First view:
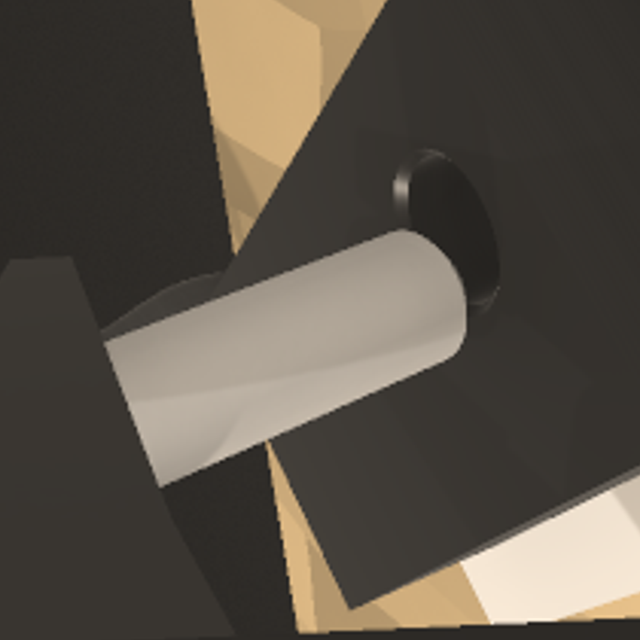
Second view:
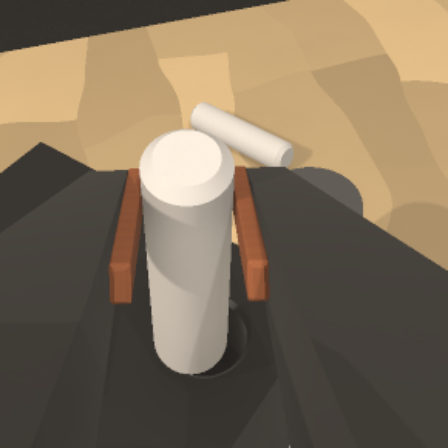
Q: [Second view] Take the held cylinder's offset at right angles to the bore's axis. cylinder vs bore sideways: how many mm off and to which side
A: 3 mm, left

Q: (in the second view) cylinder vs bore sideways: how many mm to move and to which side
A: 3 mm, right

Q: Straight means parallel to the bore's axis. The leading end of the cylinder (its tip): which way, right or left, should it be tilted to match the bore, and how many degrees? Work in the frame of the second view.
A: Right, 5°

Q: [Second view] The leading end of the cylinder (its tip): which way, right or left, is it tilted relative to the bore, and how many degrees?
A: Left, 5°

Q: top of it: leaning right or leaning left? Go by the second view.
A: right

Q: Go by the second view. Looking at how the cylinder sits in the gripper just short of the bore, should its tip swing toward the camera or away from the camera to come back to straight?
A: Its tip should swing 10° toward the camera.

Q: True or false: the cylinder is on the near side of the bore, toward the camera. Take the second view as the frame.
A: True

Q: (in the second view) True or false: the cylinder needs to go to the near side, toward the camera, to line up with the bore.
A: False

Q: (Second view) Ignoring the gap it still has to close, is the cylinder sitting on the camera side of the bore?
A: Yes
